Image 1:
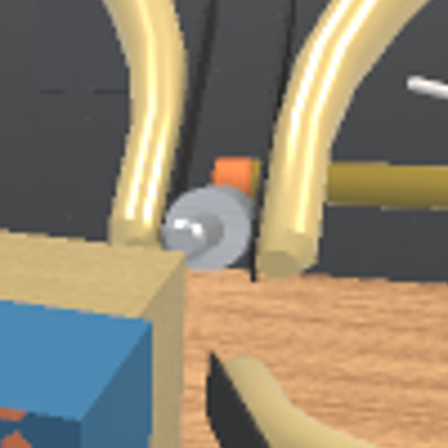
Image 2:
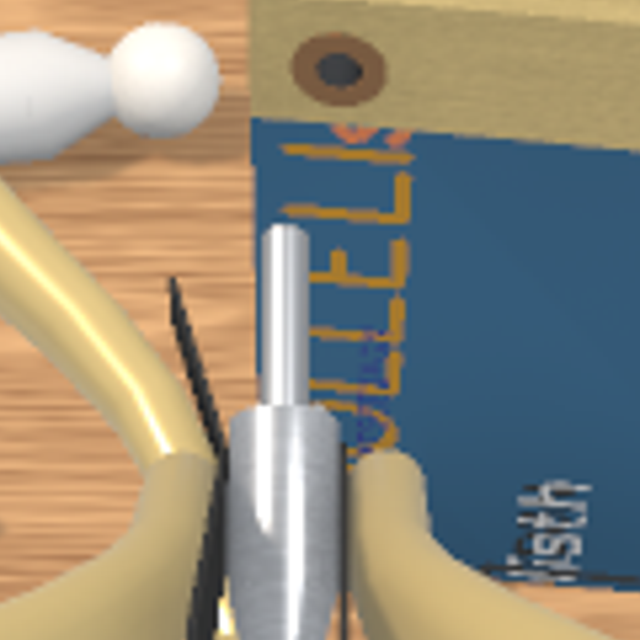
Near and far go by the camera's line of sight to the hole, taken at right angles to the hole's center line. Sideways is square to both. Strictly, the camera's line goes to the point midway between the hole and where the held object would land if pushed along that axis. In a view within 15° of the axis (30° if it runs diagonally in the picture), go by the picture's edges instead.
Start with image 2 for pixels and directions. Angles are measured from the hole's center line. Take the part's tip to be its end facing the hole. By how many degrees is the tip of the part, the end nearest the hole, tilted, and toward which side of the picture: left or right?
8° to the left
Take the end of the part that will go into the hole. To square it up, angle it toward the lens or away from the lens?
Away from the lens
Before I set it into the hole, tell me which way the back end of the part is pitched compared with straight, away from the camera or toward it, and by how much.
Away from the camera by 16°
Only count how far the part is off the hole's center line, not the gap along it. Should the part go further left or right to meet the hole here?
right
